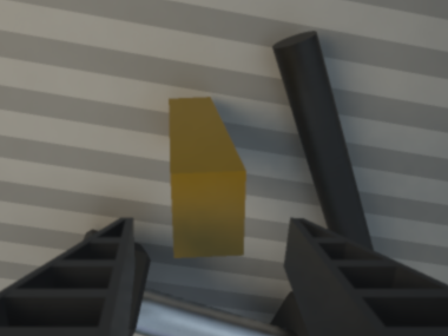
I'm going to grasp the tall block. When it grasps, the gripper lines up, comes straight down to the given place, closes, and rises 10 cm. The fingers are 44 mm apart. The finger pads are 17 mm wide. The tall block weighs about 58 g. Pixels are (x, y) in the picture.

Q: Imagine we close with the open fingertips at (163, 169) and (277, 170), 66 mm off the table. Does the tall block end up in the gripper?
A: Yes
